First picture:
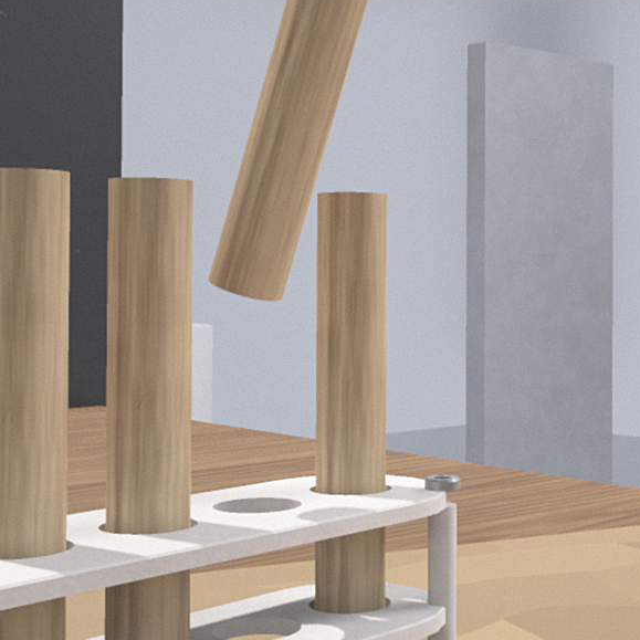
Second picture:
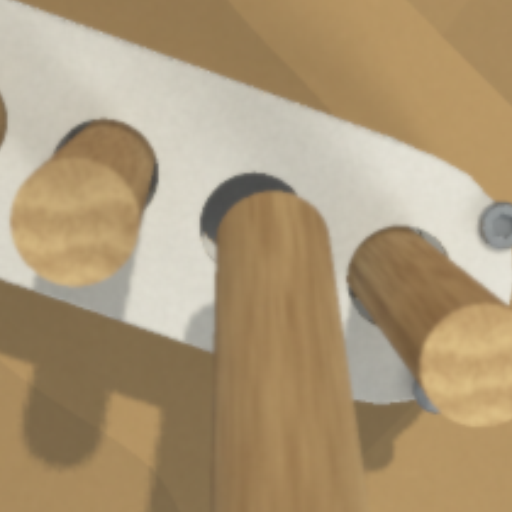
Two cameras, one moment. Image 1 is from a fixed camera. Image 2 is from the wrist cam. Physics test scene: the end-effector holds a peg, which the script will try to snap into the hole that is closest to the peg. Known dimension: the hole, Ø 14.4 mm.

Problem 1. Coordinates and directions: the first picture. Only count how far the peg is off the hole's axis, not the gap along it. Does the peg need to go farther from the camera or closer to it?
Closer to the camera, by 1.6 mm.
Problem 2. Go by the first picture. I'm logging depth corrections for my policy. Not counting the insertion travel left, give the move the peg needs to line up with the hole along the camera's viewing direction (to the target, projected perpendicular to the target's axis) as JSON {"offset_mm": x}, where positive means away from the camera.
{"offset_mm": -1.6}
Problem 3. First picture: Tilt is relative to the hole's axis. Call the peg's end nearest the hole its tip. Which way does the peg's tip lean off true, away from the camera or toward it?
Away
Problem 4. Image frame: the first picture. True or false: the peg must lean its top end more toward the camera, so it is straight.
False
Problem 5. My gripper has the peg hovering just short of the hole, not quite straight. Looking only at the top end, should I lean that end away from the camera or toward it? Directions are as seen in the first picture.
Away from the camera.
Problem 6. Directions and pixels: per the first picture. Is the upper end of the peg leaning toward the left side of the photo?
No
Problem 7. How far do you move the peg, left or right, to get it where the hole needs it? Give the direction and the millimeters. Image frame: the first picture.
2.2 mm right
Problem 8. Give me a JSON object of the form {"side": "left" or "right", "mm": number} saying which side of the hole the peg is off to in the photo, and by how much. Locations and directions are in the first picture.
{"side": "left", "mm": 2.2}
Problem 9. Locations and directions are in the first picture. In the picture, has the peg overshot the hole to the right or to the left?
It has overshot to the left.
